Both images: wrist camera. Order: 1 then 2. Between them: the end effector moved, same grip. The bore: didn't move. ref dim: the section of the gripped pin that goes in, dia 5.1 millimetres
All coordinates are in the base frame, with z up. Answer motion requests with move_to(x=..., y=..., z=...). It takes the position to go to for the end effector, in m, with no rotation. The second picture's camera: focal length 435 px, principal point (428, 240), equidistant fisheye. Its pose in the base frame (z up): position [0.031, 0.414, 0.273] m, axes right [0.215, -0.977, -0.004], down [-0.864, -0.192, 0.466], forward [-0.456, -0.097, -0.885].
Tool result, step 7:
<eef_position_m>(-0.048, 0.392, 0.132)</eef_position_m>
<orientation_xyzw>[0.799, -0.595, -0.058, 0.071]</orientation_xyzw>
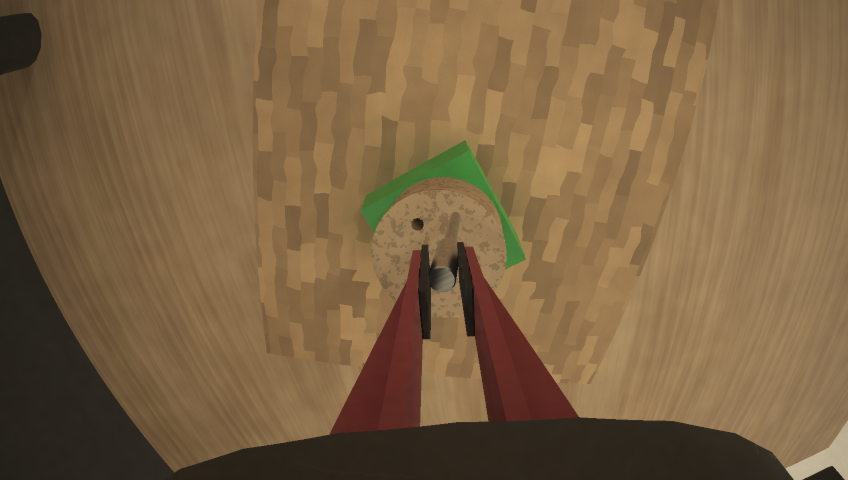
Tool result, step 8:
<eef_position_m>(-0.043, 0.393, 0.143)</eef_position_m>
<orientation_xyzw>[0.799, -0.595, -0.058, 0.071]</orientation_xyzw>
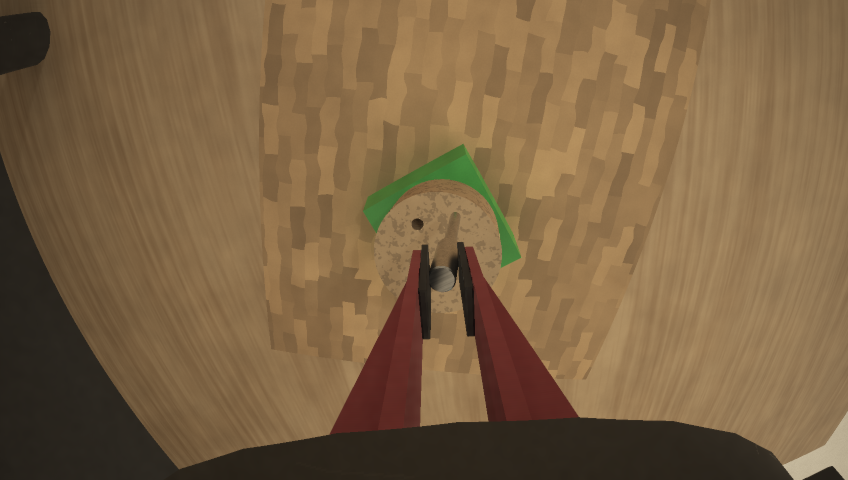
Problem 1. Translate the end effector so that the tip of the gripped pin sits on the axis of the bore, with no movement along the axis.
move_to(x=-0.058, y=0.411, z=0.143)
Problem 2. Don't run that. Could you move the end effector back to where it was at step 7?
move_to(x=-0.048, y=0.392, z=0.132)
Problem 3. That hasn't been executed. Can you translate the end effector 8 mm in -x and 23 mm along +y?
move_to(x=-0.051, y=0.416, z=0.143)
